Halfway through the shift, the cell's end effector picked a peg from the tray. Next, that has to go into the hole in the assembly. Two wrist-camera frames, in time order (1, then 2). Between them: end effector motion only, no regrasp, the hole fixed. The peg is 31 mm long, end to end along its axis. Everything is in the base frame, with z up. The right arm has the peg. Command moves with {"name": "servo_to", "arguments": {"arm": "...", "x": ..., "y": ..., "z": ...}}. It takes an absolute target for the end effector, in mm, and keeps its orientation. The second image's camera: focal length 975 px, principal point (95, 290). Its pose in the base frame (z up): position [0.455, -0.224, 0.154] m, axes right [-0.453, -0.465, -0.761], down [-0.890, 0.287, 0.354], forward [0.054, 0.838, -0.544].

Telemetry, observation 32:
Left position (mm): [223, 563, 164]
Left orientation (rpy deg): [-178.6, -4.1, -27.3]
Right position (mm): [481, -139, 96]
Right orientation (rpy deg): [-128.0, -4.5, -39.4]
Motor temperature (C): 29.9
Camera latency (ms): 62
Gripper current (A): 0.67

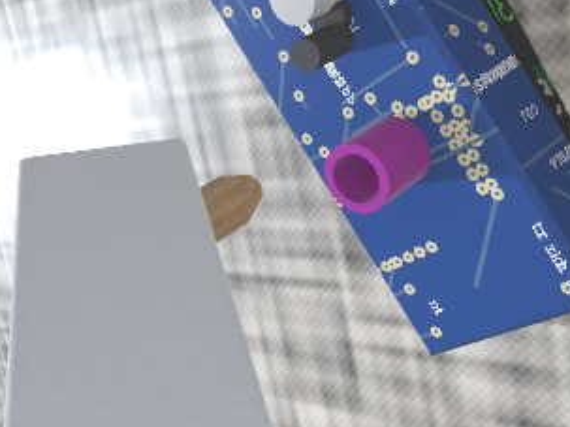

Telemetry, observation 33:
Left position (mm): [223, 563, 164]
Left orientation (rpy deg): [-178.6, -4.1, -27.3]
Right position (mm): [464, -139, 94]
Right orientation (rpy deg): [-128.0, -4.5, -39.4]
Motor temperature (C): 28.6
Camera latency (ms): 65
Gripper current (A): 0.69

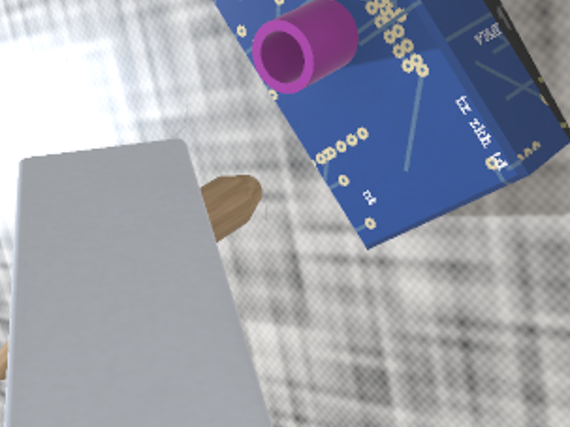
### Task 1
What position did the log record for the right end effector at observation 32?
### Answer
[481, -139, 96]
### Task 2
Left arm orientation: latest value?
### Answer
[-178.6, -4.1, -27.3]
